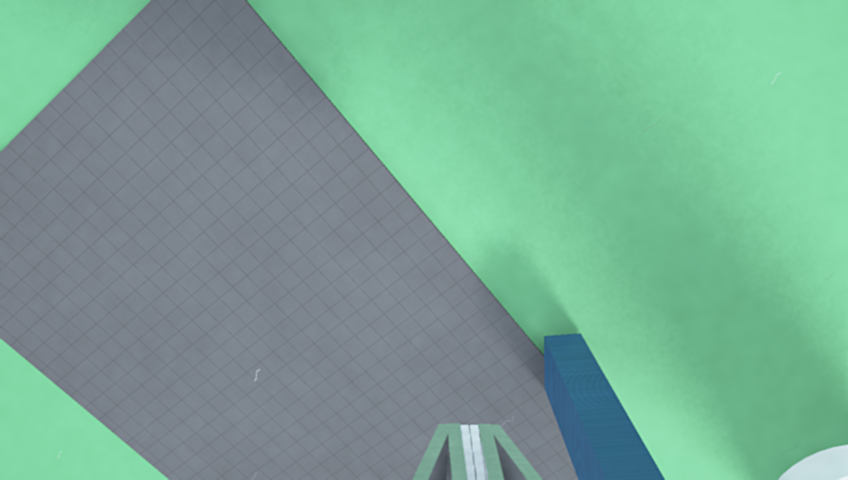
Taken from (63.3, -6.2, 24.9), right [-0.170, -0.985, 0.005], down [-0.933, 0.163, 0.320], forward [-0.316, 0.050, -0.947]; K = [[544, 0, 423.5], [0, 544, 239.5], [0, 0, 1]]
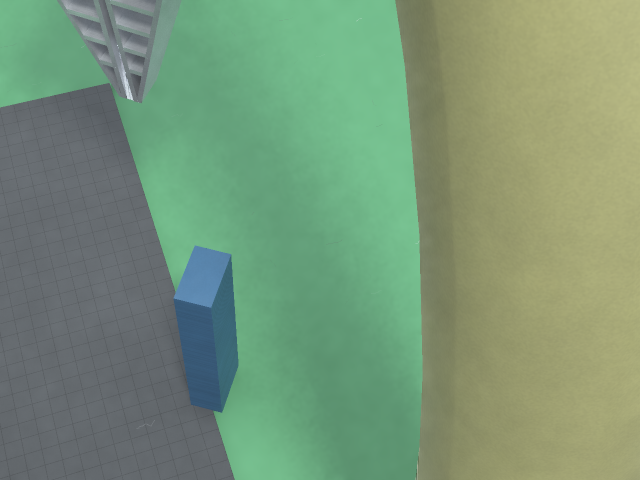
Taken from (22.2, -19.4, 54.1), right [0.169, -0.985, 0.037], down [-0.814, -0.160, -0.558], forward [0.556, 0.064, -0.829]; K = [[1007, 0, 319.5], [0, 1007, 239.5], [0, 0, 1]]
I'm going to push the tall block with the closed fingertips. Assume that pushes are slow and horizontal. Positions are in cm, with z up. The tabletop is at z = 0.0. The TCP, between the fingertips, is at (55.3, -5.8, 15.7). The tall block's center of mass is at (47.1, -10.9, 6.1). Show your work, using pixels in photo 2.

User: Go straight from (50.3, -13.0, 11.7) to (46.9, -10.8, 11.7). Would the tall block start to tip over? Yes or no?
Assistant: Center of mass: (209, 335)
Path: (258, 233) to (199, 283)
The push is 11.7 cm up, and the edge of the base is 1.7 cm past the center of mass.
Tipping takes table friction over about 0.1, and most tables have more.
Answer: Yes
